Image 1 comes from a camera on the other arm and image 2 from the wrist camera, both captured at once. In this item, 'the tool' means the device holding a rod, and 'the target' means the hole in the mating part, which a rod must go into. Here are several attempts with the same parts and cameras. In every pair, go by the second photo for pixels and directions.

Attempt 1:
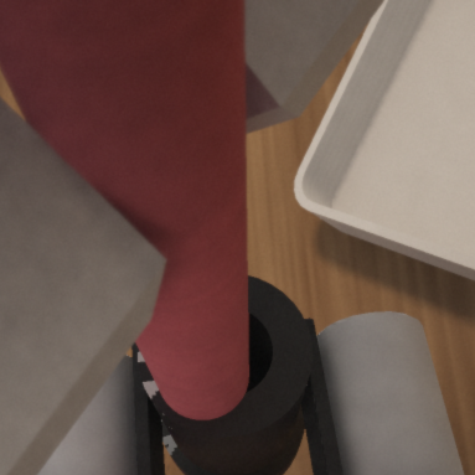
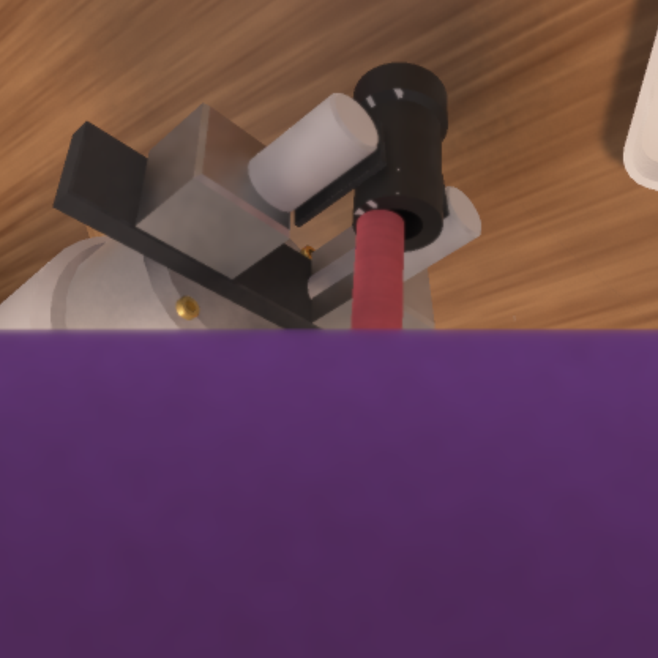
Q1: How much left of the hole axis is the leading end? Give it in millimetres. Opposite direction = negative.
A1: 3.3
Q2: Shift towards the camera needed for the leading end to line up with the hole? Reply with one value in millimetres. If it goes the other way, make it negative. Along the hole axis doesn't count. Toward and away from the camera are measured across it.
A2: -0.1
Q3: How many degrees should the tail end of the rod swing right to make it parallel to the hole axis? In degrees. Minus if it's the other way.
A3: 0
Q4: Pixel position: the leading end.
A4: (380, 224)

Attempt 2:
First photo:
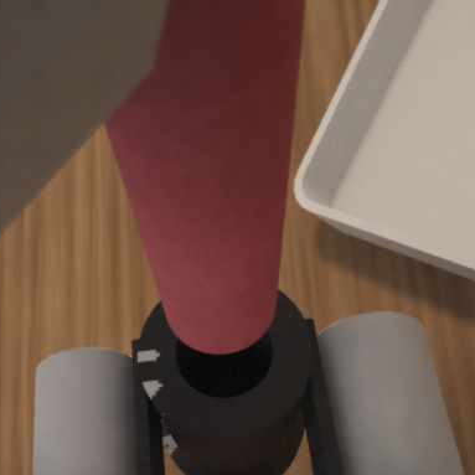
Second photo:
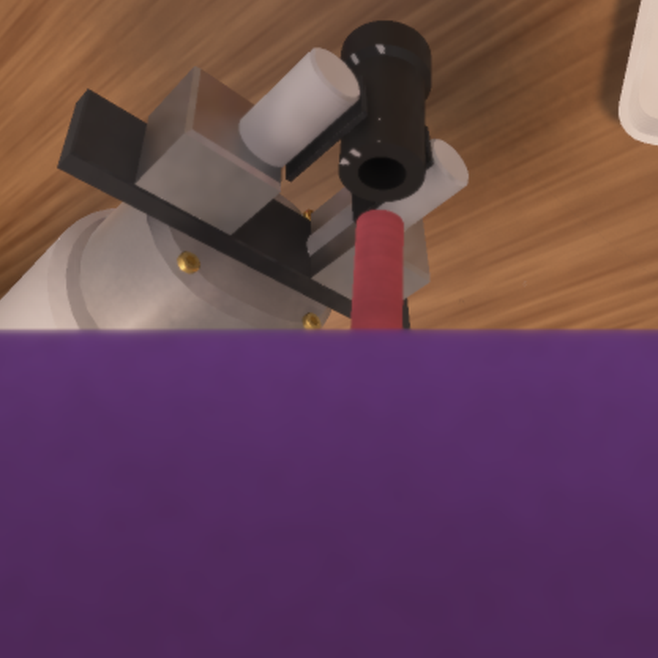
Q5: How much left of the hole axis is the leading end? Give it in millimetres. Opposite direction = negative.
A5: 0.0
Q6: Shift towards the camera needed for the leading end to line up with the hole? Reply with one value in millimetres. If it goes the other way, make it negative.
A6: 0.3
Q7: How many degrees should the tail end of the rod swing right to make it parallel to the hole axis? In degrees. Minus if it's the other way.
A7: 0
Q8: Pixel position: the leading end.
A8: (380, 224)

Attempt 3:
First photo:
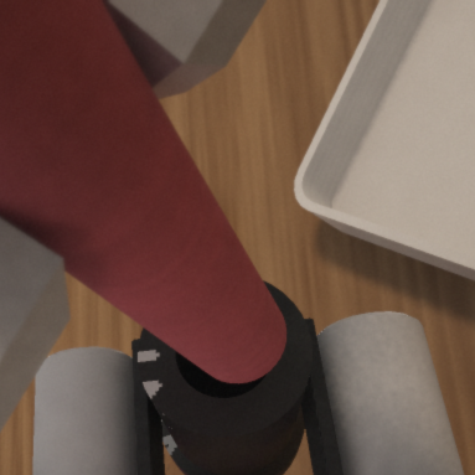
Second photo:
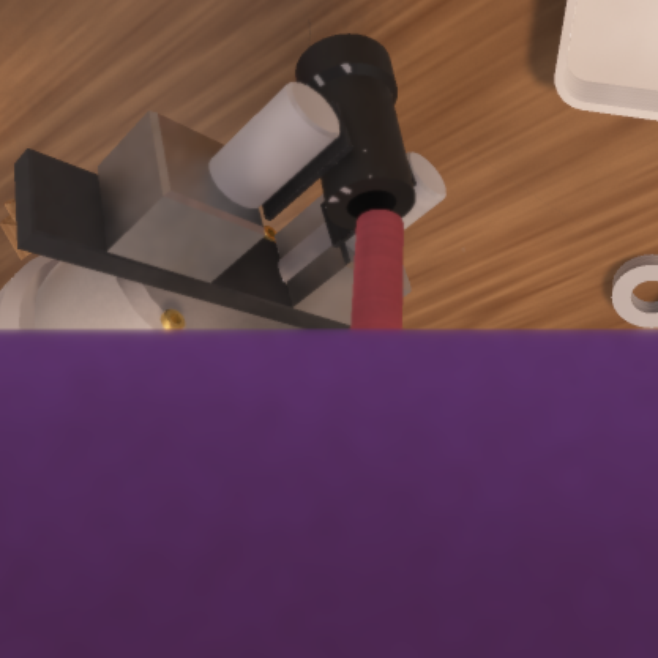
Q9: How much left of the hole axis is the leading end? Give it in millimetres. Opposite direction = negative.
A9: -0.9
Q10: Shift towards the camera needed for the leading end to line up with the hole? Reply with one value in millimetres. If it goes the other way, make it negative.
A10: 1.3
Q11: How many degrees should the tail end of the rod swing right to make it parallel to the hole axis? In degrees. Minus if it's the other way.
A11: 11
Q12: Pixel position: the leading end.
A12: (380, 224)

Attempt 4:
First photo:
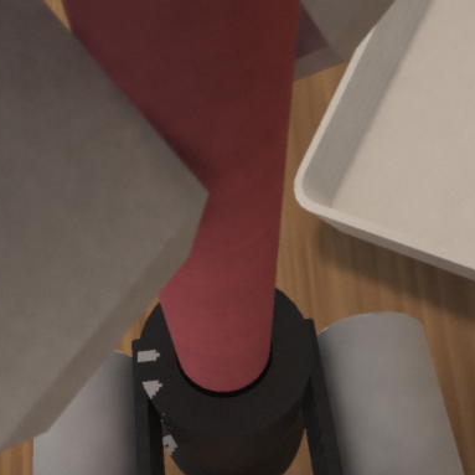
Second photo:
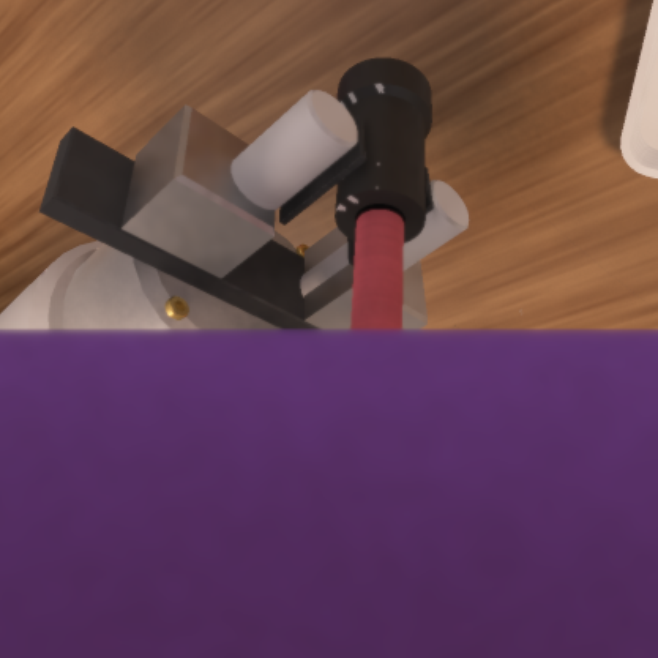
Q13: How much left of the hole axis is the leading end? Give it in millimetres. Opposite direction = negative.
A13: 0.0
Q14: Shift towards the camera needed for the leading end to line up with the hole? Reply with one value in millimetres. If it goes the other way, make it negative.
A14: 0.0
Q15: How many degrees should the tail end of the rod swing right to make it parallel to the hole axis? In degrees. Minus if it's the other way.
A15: 0
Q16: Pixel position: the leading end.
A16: (380, 224)
